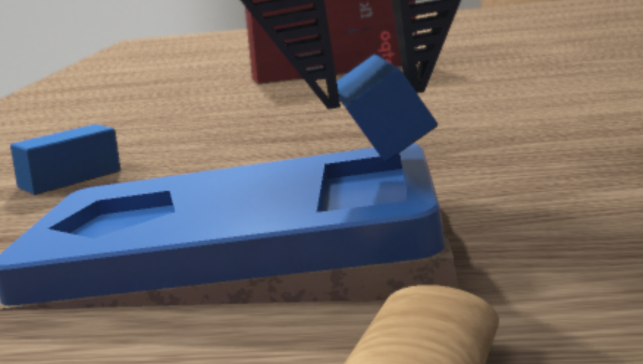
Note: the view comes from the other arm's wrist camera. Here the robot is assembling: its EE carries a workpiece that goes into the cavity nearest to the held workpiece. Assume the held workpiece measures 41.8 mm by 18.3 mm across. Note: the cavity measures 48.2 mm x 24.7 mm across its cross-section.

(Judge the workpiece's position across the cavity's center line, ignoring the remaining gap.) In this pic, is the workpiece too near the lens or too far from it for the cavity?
Too far
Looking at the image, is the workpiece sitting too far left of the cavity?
No
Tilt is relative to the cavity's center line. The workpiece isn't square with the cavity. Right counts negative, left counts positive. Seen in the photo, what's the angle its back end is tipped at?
26°
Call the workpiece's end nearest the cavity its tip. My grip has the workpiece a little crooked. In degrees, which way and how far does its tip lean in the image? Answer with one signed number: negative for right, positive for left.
-26°
